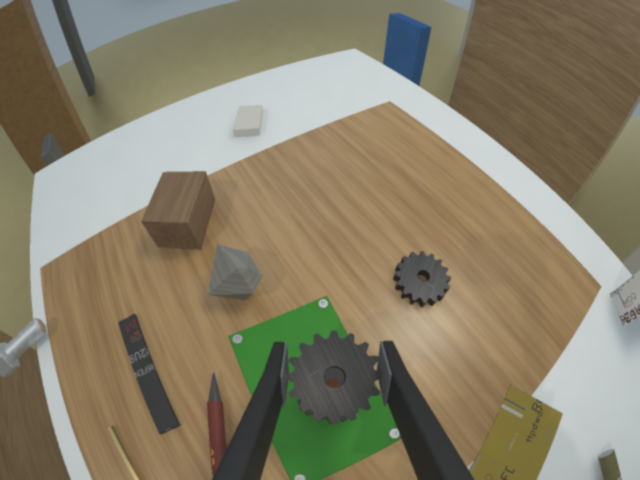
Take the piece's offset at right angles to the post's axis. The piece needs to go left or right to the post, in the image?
Right
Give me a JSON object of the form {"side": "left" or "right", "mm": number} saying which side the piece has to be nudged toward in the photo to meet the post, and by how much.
{"side": "right", "mm": 1}
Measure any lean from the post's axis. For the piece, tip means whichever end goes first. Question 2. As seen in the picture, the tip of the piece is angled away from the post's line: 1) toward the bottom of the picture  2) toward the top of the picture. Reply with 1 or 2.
2
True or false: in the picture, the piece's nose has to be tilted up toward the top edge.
False
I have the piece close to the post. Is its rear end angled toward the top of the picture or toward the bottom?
Bottom
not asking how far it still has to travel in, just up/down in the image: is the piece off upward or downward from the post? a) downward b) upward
a
